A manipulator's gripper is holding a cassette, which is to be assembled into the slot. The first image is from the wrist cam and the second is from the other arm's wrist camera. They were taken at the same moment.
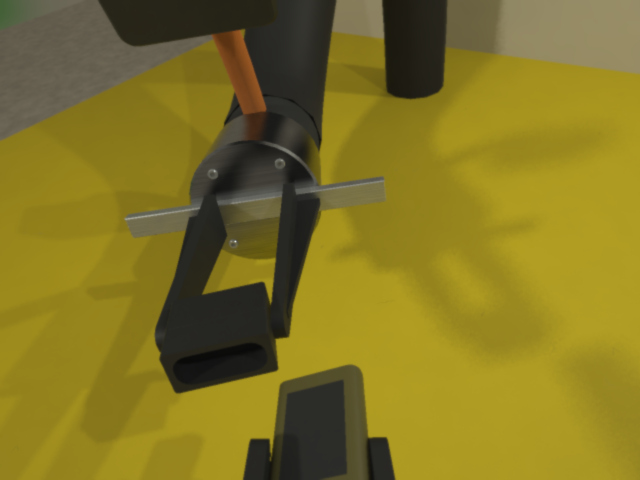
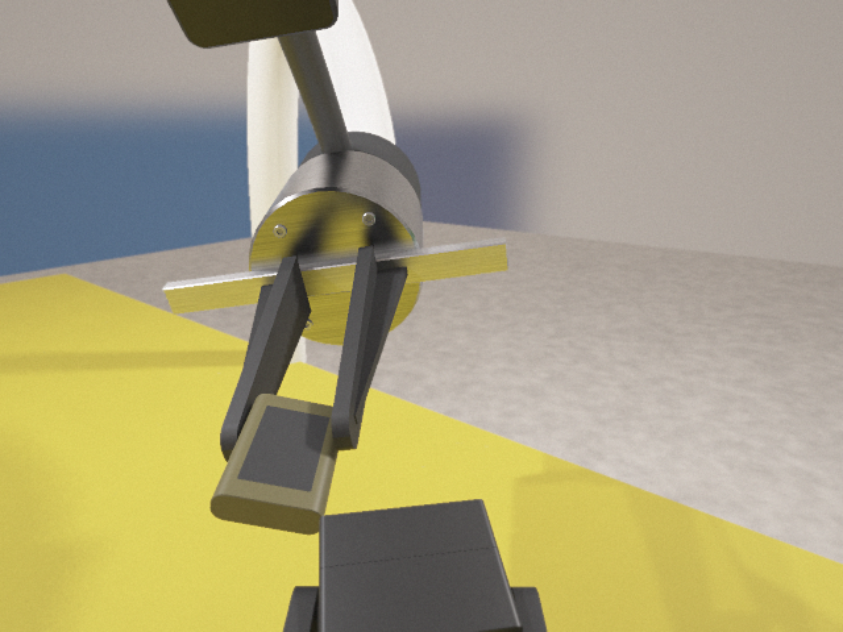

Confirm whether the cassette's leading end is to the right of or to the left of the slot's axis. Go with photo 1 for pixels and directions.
Right
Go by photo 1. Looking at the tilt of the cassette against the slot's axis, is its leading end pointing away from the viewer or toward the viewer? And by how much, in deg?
Toward, 2°
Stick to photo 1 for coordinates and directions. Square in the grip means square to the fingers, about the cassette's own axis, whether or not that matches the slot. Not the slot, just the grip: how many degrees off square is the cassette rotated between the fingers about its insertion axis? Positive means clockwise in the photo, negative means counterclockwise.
-21°
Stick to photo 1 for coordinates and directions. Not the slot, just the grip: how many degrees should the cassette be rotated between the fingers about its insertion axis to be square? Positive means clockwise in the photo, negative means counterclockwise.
21°
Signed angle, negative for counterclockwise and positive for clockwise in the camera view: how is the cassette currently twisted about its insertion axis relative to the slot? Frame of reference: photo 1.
-12°
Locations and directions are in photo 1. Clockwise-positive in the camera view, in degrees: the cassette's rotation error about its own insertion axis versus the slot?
-12°
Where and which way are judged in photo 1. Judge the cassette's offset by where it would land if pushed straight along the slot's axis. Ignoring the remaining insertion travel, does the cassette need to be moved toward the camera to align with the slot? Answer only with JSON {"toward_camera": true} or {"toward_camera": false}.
{"toward_camera": false}
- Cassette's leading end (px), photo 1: (320, 381)
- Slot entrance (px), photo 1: (220, 364)
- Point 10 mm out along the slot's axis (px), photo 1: (219, 389)
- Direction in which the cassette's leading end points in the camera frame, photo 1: [0.02, -0.52, 0.85]
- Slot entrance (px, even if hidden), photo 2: (403, 535)
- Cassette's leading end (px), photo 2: (266, 515)
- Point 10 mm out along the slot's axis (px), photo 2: (397, 497)
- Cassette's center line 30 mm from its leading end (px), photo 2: (295, 426)
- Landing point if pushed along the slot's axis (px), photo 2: (261, 563)
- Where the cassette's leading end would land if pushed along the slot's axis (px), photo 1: (314, 351)
